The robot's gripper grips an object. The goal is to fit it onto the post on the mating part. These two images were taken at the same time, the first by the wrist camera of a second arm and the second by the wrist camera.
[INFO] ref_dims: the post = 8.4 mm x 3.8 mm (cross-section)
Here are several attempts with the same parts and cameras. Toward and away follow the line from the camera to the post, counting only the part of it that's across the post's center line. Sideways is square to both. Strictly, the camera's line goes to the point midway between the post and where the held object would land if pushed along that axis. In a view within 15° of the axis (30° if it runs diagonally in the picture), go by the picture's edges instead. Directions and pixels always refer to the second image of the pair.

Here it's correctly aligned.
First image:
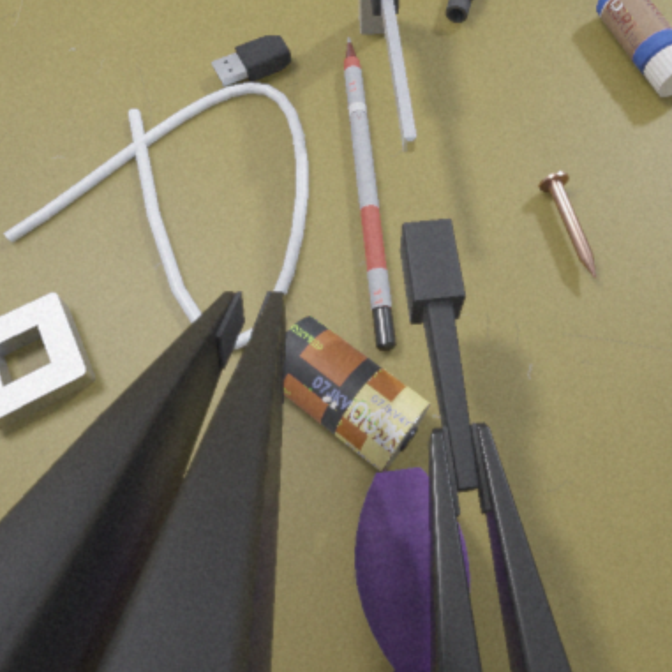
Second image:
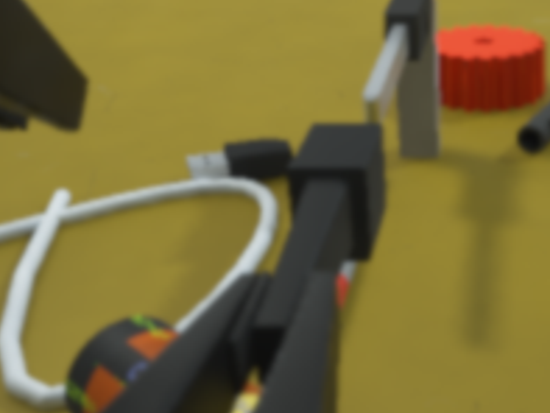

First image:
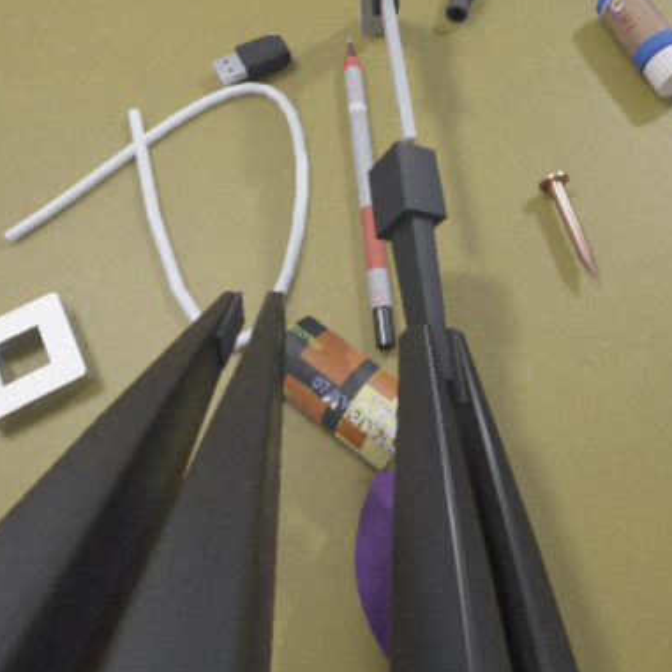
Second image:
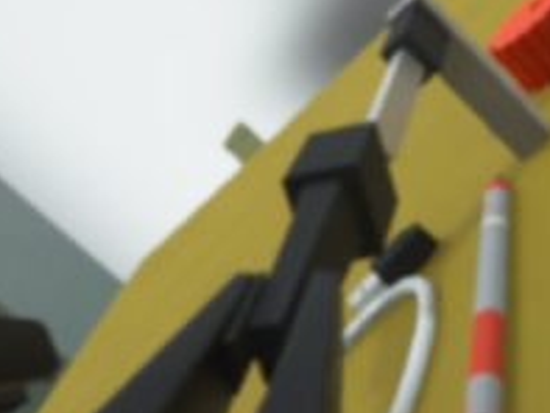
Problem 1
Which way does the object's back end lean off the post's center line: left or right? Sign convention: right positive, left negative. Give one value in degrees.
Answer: -1
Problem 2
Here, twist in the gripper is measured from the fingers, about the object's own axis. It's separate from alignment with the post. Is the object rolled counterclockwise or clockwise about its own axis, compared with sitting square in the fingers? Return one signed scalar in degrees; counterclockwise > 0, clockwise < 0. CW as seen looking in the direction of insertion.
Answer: 13
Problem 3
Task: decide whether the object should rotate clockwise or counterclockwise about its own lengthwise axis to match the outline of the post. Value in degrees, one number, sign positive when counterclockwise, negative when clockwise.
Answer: 29
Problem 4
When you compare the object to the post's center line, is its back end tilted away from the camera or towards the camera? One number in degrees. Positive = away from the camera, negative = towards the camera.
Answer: 0
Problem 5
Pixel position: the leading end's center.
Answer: (354, 169)
